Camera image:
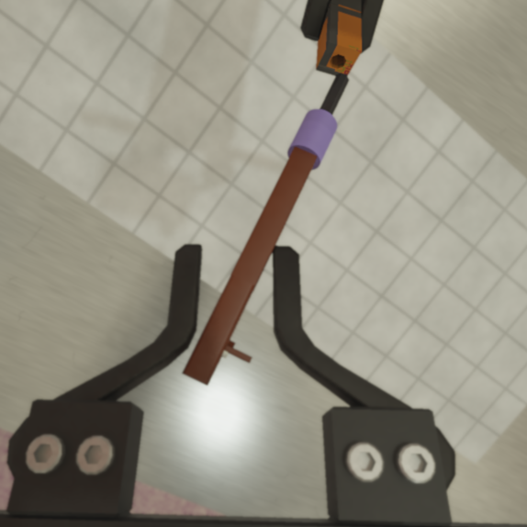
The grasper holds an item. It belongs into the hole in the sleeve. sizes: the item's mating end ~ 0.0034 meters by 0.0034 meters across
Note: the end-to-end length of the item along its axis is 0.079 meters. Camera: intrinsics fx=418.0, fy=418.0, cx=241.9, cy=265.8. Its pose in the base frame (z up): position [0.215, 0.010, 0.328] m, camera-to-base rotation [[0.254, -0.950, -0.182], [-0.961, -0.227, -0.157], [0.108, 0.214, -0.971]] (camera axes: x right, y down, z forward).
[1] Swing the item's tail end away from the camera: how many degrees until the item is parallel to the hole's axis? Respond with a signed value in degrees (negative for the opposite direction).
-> -4
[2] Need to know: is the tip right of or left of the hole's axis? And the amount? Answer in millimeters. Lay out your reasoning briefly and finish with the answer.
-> Tip at x=342, y=78, hole at x=337, y=61
Gap along the axis ≈ 7.9 mm
Pushed straight in, it lands at x=342, y=56
Its miss has a component of 4.9 px right
Scale that way ≈ 4.04 px/mm
Offset = 4.9 / 4.04 = 1.2 mm
So: right, 1.2 mm
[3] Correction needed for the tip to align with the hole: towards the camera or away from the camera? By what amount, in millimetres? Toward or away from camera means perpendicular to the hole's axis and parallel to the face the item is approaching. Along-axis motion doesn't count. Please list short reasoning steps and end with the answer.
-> Tip at x=342, y=78, hole at x=337, y=61
Gap along the axis ≈ 7.9 mm
Pushed straight in, it lands at x=342, y=56
Its miss has a component of 5.0 px towards the camera
Scale that way ≈ 3.4 px/mm
Offset = 5.0 / 3.4 = 1.5 mm
So: away, 1.5 mm
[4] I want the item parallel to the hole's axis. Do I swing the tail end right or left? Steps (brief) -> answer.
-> Tip at x=342, y=78
50 mm back along its center line: x=256, y=253
If it were straight, that would be at x=337, y=262
The difference has a component of 82.7 px left
At about 4.89 px/mm, that's 82.7 / 4.89 = 16.9 mm
Its tail end leans asin(16.9 / 50) = 20° that way, so its tip points right
So: right
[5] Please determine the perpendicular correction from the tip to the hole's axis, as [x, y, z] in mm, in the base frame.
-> [-1.1, 0.5, -1.5]
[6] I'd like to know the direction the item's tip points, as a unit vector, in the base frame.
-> [0.88, -0.26, -0.39]
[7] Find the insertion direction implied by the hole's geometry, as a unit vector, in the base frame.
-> [0.81, 0.03, -0.58]
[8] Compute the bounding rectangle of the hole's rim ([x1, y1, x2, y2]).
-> [329, 54, 346, 68]
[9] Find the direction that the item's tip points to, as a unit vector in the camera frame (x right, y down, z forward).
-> [0.43, -0.87, 0.26]
